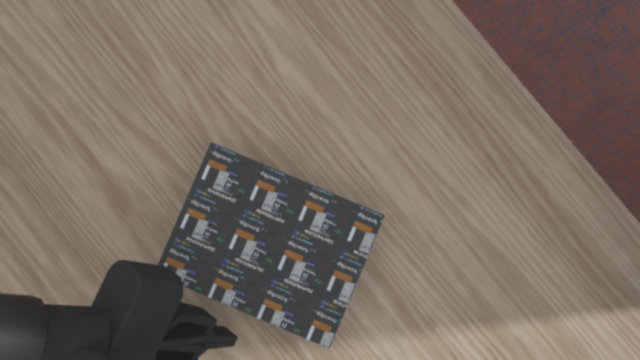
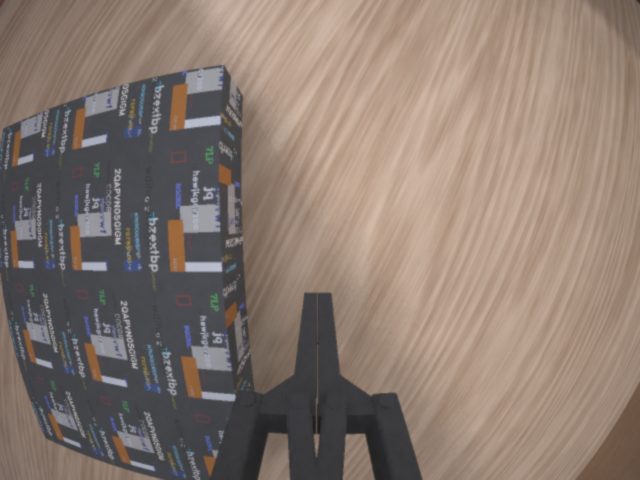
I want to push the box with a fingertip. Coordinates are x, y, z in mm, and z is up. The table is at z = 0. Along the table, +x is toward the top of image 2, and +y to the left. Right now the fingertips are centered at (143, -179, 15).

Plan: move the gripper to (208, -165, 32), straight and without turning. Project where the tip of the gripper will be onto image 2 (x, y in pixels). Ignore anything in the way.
(276, 137)

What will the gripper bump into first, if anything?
Nothing
